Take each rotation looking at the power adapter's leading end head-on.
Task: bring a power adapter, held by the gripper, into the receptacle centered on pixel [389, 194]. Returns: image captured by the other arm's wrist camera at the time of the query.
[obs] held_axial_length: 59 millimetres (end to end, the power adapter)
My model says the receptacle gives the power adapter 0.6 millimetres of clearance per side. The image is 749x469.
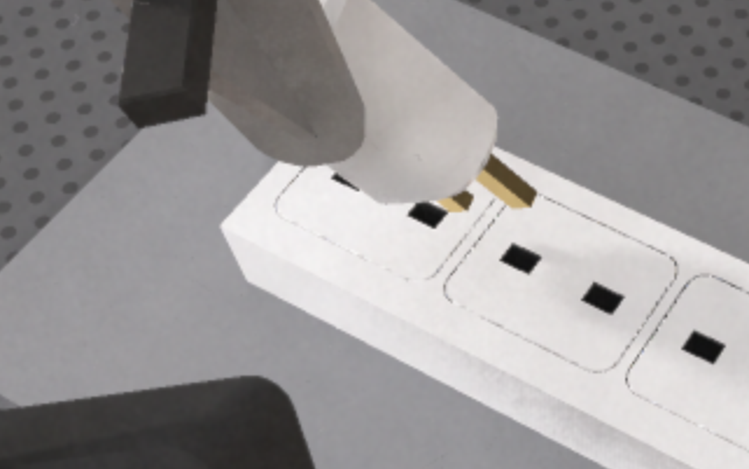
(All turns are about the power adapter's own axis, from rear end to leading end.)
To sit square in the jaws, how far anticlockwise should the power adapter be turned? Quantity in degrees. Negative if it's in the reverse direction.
-27

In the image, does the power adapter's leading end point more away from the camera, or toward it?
away
